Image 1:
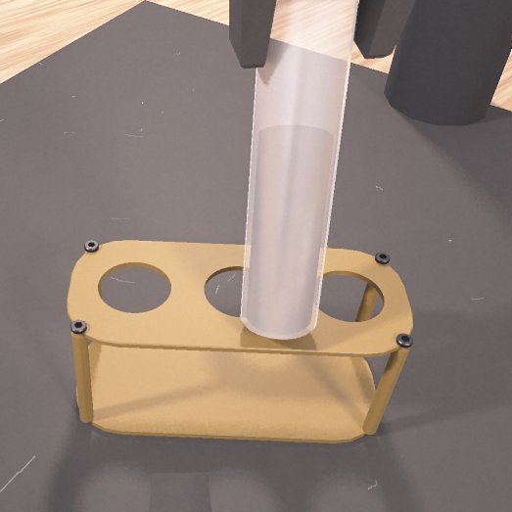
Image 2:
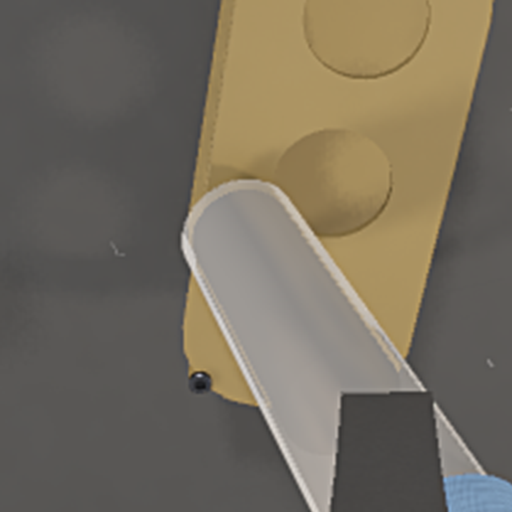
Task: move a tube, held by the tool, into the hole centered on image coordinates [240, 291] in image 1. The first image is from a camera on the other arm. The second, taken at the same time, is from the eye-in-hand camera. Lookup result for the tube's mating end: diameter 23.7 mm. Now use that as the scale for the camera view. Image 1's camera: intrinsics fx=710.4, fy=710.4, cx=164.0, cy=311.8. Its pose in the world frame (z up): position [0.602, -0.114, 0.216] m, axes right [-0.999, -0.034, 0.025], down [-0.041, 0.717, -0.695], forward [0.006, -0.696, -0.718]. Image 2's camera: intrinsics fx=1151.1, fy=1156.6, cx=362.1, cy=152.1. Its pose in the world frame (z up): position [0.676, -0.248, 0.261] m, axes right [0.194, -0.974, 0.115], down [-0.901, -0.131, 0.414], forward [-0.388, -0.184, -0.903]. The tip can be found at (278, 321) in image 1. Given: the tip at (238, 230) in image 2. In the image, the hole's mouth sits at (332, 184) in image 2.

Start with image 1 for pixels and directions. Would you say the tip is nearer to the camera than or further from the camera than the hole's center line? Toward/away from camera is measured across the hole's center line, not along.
nearer
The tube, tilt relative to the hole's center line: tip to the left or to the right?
right
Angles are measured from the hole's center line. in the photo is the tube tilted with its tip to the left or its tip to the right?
right
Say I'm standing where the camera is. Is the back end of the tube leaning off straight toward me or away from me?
Away
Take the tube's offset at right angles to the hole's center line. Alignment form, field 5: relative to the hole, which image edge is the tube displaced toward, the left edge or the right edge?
Right edge
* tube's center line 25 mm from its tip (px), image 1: (285, 249)
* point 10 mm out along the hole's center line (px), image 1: (243, 269)
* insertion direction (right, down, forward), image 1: [-0.02, 0.70, 0.72]
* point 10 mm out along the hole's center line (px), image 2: (337, 207)
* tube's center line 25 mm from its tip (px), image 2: (276, 293)
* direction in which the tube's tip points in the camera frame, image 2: [-0.37, -0.40, 0.84]
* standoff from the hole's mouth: 4.8 mm
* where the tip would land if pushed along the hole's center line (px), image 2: (238, 219)
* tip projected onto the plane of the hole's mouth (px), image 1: (276, 331)
